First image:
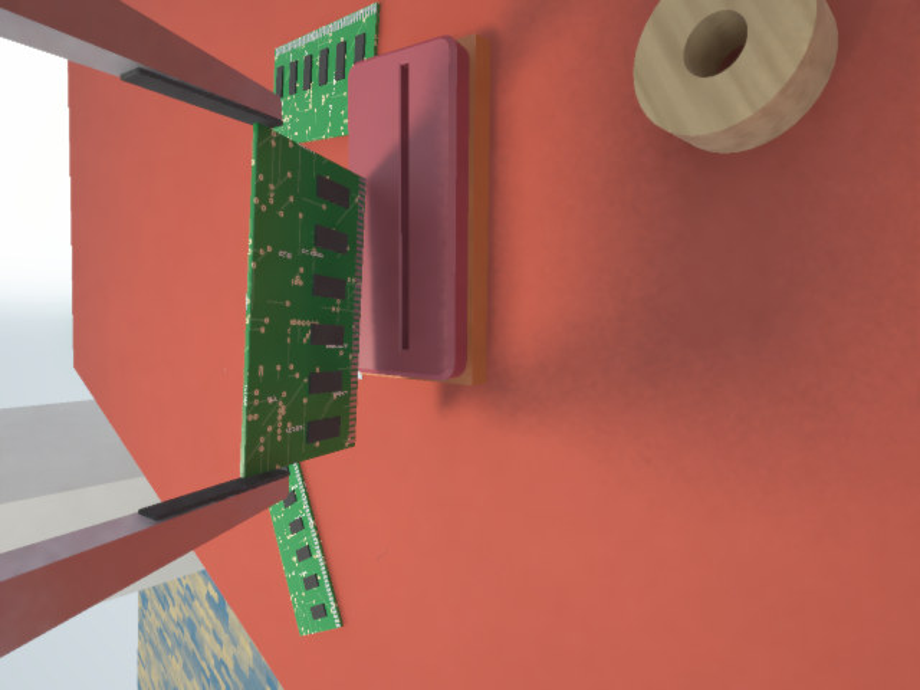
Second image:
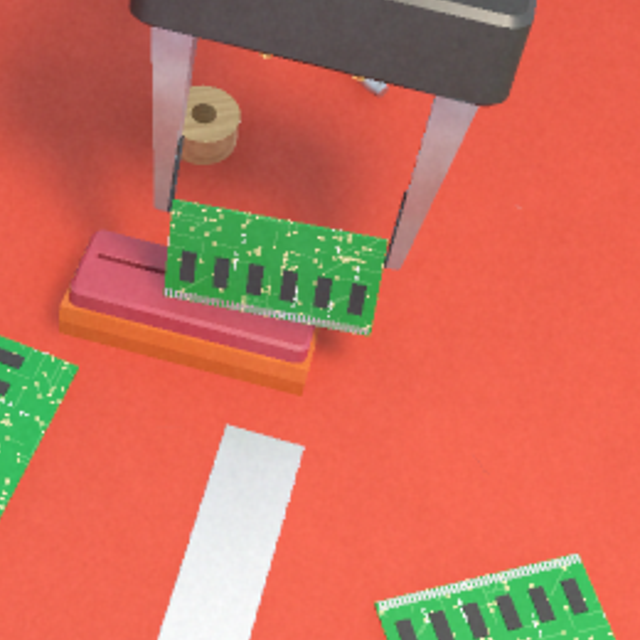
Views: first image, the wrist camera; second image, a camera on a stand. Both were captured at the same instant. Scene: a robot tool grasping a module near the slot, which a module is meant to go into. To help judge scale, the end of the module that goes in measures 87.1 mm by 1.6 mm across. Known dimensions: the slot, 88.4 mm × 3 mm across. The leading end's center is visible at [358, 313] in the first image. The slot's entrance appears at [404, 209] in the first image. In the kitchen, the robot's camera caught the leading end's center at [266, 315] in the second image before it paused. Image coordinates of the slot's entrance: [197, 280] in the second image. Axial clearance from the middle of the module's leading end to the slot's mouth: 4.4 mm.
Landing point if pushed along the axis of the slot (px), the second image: [264, 322]
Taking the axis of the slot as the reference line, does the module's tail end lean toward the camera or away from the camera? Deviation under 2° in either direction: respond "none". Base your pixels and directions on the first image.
Toward
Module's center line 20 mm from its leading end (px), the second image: [271, 275]
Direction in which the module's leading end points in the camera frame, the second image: [-0.08, 0.80, 0.59]
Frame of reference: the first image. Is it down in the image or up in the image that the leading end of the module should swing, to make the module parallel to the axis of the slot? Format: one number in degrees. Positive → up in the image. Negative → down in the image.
5
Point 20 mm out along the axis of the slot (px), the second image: [203, 244]
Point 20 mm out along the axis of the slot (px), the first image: [360, 198]
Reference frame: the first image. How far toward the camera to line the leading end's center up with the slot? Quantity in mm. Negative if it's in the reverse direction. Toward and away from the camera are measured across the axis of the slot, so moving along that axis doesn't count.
11.1
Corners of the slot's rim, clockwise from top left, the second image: [99, 252], [297, 303], [295, 308], [97, 257]
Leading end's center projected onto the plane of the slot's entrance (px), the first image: [367, 312]
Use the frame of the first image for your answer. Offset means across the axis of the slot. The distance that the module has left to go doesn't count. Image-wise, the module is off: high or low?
Low
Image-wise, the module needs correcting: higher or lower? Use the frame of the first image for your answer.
Higher
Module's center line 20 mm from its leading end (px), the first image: [319, 308]
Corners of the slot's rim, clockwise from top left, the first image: [400, 67], [407, 64], [407, 347], [400, 347]
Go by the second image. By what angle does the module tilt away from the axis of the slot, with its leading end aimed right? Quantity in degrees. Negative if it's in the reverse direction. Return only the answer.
4
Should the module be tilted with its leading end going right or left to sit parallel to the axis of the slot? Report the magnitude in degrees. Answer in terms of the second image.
Left, 4°
